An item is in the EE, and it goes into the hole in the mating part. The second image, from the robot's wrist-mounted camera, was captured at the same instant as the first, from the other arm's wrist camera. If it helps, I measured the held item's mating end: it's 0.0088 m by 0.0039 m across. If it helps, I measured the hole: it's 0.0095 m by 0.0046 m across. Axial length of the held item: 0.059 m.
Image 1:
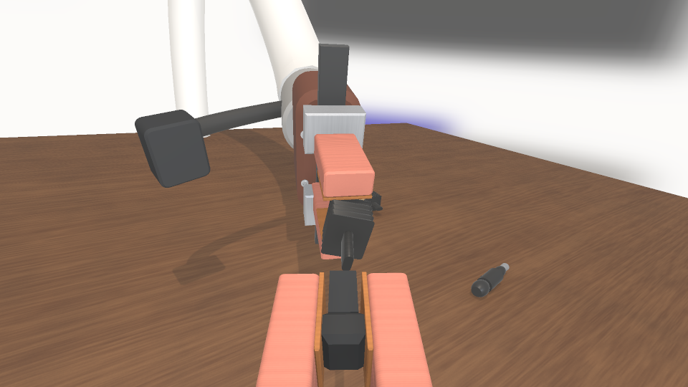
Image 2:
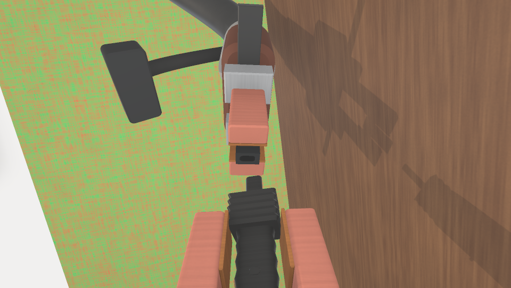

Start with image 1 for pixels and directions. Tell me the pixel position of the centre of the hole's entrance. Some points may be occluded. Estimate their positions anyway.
[343, 284]
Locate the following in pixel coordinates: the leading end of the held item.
[347, 264]
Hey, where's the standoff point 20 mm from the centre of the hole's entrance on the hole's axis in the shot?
[342, 245]
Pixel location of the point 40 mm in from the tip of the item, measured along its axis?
[346, 204]
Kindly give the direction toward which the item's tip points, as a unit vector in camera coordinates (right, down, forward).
[0.01, 0.54, -0.84]
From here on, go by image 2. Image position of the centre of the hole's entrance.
[247, 158]
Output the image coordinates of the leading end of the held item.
[253, 178]
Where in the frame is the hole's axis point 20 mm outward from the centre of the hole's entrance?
[247, 186]
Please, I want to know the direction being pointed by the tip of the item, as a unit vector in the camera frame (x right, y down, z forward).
[-0.03, -0.66, 0.75]
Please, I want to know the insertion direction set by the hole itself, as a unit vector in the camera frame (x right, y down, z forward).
[-0.03, -0.66, 0.75]
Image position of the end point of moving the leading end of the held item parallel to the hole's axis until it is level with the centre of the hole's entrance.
[253, 161]
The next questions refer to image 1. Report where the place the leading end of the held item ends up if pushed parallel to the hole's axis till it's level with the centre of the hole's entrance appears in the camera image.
[348, 290]
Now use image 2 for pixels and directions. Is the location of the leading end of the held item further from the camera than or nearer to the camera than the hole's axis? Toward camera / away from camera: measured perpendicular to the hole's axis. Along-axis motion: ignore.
Further
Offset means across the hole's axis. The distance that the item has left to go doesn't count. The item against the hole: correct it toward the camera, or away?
toward the camera
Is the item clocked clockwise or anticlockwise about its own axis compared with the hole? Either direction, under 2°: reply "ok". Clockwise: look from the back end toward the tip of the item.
Anticlockwise
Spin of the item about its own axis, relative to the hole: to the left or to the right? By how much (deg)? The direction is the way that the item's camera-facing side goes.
Left, 13°
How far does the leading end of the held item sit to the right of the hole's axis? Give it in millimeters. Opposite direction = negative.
3
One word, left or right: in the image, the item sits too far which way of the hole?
right
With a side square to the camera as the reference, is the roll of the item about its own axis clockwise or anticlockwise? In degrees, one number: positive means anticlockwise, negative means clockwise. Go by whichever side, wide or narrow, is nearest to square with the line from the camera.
9
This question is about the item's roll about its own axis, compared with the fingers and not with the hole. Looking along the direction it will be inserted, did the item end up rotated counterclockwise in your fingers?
Yes
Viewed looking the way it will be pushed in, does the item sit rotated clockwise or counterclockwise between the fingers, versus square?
counterclockwise
